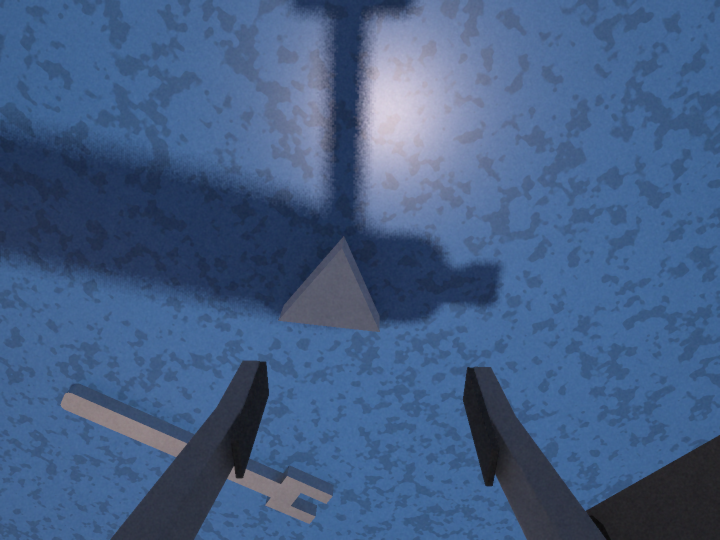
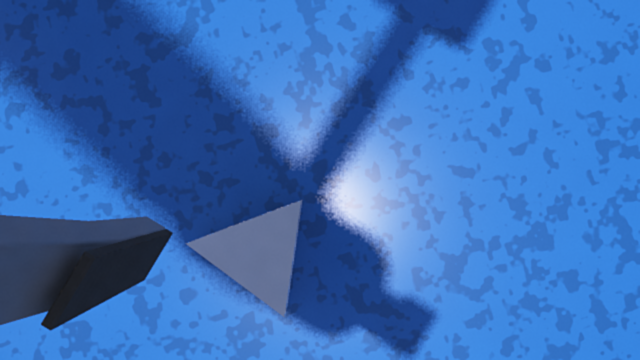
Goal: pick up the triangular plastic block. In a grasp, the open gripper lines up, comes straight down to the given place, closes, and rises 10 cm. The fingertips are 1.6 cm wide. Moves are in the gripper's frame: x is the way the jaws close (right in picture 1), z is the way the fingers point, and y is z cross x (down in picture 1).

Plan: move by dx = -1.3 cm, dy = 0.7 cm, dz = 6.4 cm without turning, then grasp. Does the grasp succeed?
Yes.
